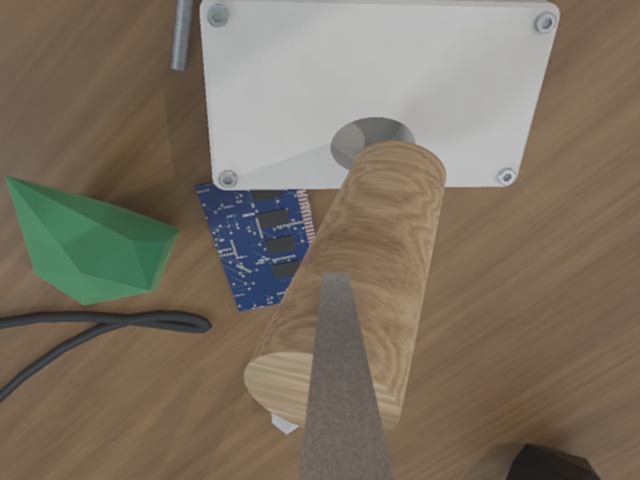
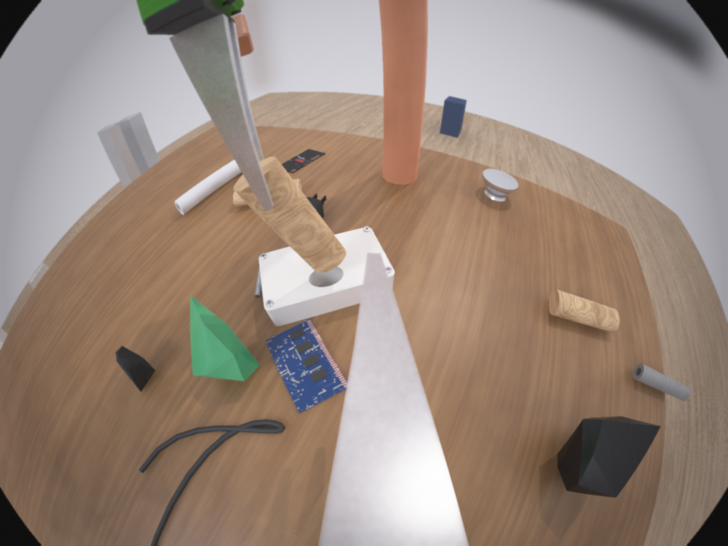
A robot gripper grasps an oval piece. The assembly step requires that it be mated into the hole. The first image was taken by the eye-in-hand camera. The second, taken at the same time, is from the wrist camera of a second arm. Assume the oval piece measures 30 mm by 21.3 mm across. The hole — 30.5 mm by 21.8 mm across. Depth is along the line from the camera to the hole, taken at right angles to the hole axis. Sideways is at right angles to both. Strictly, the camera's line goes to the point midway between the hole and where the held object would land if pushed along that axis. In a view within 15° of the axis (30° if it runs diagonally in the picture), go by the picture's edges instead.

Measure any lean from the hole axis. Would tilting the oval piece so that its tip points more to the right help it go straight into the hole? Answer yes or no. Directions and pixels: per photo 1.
no

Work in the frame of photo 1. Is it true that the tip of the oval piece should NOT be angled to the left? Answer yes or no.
no

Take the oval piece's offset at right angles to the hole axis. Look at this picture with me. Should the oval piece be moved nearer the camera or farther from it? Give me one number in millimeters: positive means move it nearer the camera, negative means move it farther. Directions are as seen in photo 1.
+2.5 mm

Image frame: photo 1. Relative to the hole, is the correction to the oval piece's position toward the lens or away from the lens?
Toward the lens

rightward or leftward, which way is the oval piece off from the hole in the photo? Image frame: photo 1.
rightward
